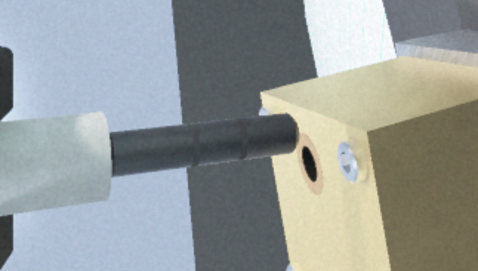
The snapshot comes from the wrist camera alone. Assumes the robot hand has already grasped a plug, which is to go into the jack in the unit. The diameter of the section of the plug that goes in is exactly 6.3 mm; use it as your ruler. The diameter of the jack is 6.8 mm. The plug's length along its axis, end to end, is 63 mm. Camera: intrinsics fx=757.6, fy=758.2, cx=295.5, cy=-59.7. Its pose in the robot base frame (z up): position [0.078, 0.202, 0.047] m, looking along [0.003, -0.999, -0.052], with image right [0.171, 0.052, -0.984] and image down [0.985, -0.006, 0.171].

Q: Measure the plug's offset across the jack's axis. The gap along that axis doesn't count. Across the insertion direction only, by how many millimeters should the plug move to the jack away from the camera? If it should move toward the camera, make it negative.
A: +21.3 mm

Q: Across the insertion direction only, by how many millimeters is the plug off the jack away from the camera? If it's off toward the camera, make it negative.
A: -21.3 mm

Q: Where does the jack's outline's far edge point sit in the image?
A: (303, 165)

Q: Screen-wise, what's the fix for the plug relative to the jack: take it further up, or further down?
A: Take it further down on the screen.

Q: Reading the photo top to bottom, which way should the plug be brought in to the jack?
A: Toward the bottom

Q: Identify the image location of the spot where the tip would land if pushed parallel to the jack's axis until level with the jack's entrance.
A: (342, 118)

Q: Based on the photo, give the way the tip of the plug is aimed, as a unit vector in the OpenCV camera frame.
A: [0.91, -0.01, 0.40]

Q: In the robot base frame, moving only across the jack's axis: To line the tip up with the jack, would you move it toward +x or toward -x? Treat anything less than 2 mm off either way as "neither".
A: +x

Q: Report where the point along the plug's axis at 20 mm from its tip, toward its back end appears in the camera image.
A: (171, 147)

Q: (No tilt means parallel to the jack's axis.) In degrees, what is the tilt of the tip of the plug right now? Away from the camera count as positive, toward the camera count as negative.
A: +4.1°

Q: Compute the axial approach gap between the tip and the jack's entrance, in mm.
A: 8.7

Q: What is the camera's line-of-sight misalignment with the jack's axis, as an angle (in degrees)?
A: 70.4

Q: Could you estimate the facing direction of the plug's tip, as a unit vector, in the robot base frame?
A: [0.15, -0.36, -0.92]

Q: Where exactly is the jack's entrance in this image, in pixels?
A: (309, 163)

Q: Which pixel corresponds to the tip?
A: (293, 132)

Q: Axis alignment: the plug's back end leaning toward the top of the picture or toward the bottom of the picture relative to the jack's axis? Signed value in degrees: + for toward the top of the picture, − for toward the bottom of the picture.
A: 7.7

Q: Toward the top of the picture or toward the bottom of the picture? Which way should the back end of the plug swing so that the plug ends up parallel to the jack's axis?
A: Down

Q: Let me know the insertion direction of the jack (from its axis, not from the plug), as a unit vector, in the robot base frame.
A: [0.00, -0.33, -0.94]
